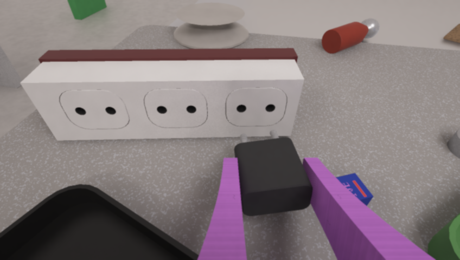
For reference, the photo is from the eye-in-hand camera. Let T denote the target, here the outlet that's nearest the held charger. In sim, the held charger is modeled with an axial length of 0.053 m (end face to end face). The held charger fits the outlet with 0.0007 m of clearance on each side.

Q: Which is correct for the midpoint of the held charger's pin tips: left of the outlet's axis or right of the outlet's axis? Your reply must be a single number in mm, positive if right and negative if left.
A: -1.5
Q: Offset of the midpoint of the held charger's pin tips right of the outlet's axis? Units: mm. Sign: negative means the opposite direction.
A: -1.5
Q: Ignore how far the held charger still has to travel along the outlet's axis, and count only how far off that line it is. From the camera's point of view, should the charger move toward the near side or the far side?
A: Toward the near side.
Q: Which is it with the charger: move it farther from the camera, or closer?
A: Move it closer to the camera, 8.8 mm.
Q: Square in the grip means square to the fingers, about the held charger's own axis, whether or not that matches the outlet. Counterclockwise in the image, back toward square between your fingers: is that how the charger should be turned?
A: No
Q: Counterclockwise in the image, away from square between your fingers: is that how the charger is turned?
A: Yes
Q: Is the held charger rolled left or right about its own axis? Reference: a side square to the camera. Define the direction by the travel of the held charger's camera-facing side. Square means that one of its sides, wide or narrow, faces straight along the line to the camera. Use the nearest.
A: right
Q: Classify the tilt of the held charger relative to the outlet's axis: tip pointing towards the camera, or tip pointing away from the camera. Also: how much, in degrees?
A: 6° away
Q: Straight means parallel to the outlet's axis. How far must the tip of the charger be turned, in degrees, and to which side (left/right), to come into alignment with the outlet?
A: 4 degrees, right
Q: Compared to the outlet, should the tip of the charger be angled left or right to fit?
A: Right.
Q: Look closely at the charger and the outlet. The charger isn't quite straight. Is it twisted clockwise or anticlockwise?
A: anticlockwise
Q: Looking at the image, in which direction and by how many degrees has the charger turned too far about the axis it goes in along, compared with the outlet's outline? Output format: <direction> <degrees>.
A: counterclockwise 6
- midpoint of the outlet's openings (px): [255, 108]
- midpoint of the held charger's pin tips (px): [258, 133]
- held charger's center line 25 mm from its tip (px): [265, 161]
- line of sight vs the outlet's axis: 38°
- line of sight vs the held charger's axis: 39°
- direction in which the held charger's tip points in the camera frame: [-0.08, -0.59, 0.80]
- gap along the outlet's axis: 15.1 mm
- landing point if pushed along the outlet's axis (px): [255, 118]
